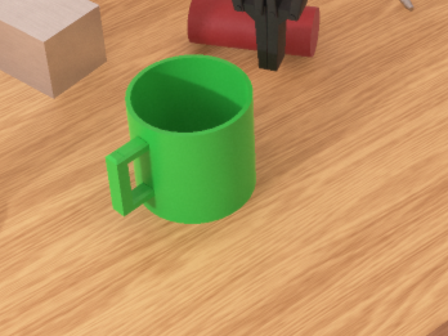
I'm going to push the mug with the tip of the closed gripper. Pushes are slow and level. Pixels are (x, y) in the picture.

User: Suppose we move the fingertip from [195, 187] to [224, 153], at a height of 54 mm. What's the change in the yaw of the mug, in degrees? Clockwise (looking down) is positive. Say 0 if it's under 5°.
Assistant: -24
